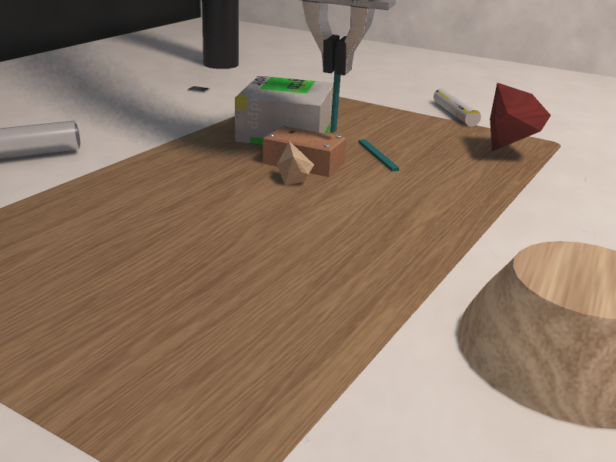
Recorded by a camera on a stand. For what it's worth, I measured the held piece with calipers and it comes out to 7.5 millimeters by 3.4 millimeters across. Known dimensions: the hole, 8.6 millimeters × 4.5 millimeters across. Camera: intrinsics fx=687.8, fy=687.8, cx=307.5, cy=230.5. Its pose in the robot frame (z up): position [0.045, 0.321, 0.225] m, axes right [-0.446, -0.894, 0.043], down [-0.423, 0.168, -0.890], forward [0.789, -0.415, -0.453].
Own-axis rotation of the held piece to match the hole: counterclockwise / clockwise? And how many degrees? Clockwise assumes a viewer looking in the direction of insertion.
Hard to tell from this view: probably between 23.0° clockwise and 31.0° counterclockwise. I'd look again from closer, or from another side.
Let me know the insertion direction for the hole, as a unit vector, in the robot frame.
[0.00, 0.00, -1.00]
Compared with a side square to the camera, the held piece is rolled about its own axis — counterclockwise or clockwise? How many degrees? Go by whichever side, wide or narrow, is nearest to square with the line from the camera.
Hard to tell from this view: probably between 37.0° clockwise and 17.0° counterclockwise. A closer look or another angle would help.
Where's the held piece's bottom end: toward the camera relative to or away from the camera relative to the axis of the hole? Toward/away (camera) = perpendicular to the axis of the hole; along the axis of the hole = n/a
toward
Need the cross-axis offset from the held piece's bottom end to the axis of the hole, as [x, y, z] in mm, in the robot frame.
[29.9, 25.4, 0.0]
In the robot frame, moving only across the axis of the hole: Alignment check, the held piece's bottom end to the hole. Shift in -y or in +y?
+y
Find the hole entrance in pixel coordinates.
x=291, y=131
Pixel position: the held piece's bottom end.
x=333, y=131
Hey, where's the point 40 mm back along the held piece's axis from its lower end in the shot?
x=336, y=86
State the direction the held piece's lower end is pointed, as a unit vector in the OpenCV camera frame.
[-0.05, 0.90, 0.44]
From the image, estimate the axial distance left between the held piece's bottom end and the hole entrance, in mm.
7 mm
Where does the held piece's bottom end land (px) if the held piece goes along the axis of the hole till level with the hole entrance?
x=332, y=139
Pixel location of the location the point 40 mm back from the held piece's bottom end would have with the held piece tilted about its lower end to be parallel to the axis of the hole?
x=336, y=86
